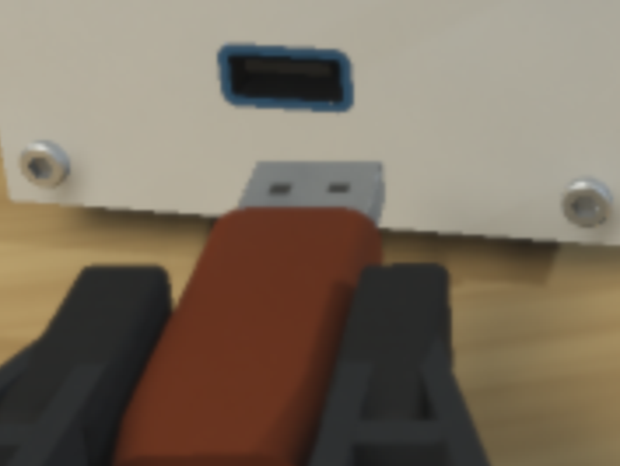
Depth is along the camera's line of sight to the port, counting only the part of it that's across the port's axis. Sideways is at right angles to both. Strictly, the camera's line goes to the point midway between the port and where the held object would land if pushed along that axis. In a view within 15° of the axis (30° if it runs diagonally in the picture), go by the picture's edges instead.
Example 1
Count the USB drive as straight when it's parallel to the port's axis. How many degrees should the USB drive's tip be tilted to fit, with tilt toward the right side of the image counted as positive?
7°
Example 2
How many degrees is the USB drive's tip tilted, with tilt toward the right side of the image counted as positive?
-7°
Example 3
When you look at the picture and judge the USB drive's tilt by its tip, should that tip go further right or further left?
The tip should go further right.
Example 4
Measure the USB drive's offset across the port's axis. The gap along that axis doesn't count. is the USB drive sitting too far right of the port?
yes
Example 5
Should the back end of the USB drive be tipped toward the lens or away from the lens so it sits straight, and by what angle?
Away from the lens, 5°
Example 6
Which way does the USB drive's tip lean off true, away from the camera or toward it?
Away
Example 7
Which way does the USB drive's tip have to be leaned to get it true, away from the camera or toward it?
Toward
